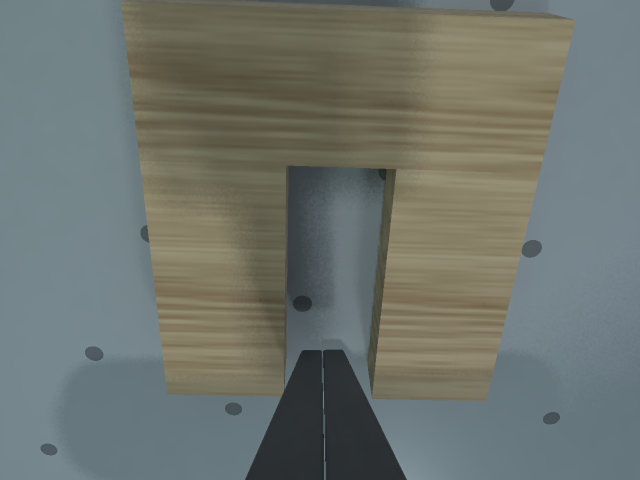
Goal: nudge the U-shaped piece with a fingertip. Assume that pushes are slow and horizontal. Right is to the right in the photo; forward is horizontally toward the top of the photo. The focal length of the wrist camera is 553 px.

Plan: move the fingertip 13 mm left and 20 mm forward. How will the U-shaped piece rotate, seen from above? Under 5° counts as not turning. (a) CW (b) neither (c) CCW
a

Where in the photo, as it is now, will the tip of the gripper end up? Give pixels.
(267, 291)

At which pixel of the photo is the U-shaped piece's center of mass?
(337, 211)

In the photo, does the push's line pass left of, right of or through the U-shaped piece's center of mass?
Left of it
